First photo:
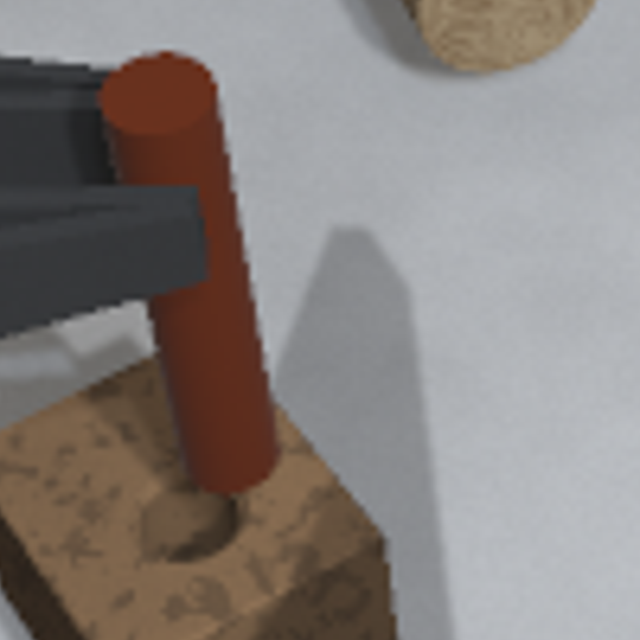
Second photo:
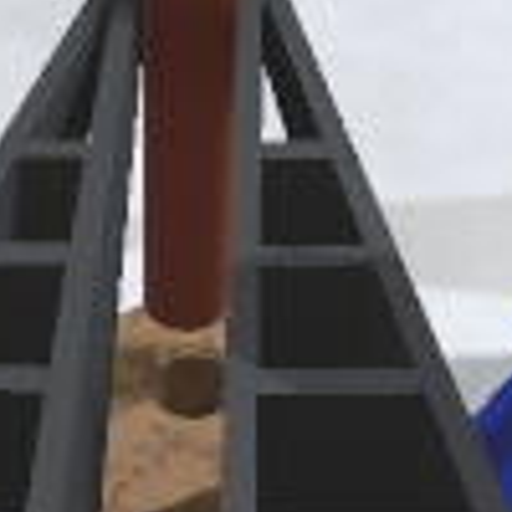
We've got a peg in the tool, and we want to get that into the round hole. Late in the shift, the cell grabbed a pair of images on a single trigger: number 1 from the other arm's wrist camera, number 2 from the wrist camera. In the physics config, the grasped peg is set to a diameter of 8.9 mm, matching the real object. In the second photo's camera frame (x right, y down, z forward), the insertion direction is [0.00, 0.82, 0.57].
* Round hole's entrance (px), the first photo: (188, 514)
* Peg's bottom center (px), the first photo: (230, 454)
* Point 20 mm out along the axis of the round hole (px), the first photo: (157, 369)
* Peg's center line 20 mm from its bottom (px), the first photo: (202, 311)
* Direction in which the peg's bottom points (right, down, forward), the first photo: [0.00, 0.67, 0.74]
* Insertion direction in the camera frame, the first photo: [0.01, 0.71, 0.71]
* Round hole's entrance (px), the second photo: (192, 380)
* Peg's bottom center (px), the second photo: (185, 301)
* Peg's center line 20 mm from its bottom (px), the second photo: (188, 154)
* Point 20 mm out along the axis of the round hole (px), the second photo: (185, 241)
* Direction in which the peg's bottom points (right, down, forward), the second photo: [-0.05, 0.82, 0.57]
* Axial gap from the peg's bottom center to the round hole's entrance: 7.2 mm
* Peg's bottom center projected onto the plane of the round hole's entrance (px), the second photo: (188, 348)
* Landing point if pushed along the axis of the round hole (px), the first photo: (240, 503)

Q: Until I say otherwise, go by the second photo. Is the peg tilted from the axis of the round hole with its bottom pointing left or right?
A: Left

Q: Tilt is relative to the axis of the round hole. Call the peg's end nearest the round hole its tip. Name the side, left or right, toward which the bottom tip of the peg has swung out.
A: left

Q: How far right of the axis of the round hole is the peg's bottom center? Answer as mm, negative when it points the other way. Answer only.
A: -0.3

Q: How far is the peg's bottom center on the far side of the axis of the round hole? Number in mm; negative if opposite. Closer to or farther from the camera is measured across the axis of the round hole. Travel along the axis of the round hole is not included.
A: +4.8

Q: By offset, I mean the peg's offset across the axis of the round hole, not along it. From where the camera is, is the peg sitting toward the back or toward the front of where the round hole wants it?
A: back
